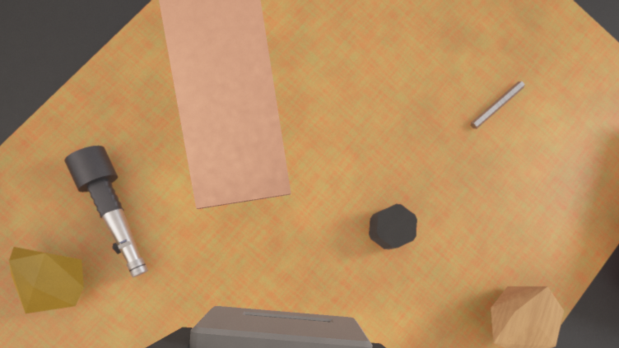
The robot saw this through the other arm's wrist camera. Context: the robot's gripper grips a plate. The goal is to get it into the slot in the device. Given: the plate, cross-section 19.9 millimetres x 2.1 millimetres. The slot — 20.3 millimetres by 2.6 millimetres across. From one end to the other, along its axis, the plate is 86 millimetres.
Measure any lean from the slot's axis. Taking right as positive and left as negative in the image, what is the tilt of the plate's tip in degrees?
14°

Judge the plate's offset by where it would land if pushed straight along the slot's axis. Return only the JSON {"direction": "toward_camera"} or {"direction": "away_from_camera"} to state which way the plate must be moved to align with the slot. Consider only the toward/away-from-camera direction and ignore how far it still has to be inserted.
{"direction": "away_from_camera"}

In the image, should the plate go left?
No

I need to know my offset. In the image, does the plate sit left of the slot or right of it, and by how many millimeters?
Left of it, 11.9 mm

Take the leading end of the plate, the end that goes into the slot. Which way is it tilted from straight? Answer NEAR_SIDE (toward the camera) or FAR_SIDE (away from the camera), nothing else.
FAR_SIDE

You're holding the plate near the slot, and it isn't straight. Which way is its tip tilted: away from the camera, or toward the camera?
away
